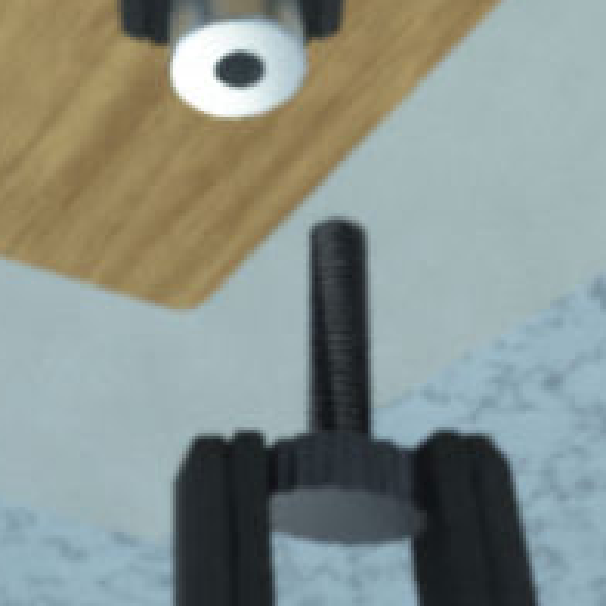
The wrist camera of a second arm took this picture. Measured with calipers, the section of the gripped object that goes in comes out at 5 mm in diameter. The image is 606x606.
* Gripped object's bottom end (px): [338, 232]
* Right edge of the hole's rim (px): [266, 67]
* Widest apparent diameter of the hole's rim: 55 px
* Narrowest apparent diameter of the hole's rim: 40 px
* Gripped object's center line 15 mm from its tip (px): [339, 406]
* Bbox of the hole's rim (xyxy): [211, 49, 266, 89]
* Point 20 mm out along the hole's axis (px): [249, 241]
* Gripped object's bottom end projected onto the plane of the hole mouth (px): [317, 93]
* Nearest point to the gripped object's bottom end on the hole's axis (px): [247, 209]
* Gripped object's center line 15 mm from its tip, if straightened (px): [362, 398]
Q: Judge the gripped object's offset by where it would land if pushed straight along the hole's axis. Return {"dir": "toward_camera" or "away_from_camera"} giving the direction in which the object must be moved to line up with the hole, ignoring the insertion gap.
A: {"dir": "toward_camera"}
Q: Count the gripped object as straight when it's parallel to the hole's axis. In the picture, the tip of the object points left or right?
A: right
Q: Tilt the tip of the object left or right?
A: Left
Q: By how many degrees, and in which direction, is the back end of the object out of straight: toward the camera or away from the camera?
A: 5°, away from the camera
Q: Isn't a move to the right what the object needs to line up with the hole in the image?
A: No
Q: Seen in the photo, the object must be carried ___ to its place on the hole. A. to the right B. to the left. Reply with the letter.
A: B
